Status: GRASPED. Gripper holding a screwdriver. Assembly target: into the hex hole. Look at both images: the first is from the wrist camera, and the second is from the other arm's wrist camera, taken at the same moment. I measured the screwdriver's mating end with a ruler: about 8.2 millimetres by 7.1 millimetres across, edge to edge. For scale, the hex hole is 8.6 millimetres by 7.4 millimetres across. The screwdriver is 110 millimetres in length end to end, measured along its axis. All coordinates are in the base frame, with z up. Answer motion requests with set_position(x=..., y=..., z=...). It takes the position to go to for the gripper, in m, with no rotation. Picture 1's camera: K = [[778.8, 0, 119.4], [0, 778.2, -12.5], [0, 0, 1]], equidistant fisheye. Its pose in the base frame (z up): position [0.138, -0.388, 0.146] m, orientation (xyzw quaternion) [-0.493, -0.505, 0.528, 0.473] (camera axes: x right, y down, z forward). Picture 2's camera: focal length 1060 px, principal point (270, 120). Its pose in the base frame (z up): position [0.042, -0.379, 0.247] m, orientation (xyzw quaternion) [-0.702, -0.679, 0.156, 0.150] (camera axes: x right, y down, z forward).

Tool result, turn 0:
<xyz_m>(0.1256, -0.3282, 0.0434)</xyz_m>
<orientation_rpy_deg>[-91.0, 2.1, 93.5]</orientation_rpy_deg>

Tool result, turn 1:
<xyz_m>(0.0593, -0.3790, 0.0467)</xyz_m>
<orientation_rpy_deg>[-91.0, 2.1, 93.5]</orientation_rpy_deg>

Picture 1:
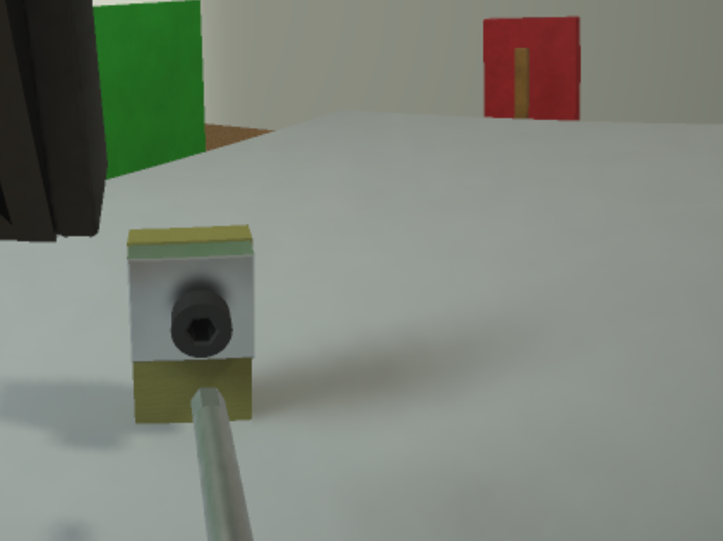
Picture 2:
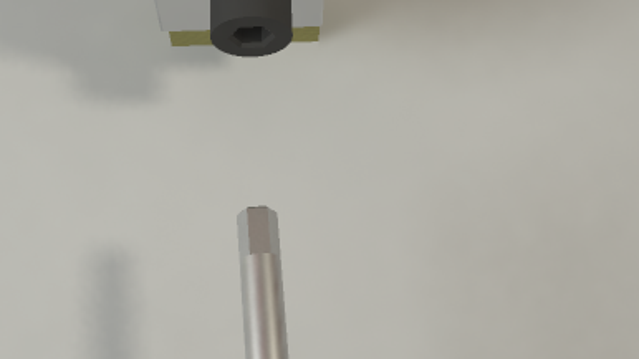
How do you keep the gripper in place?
set_position(x=0.0593, y=-0.3790, z=0.0467)
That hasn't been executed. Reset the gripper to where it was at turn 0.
set_position(x=0.1256, y=-0.3282, z=0.0434)
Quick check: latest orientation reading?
[-91.0, 2.1, 93.5]
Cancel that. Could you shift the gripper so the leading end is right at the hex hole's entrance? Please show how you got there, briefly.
Now at (0.0593, -0.3790, 0.0467)
Move by (-0.0401, -0.0001, 0.0000)
x: 0.0593 - 0.0401 = 0.0192
y: -0.3790 - 0.0001 = -0.3791
z: 0.0467 + 0.0000 = 0.0467
So: set_position(x=0.0192, y=-0.3791, z=0.0467)
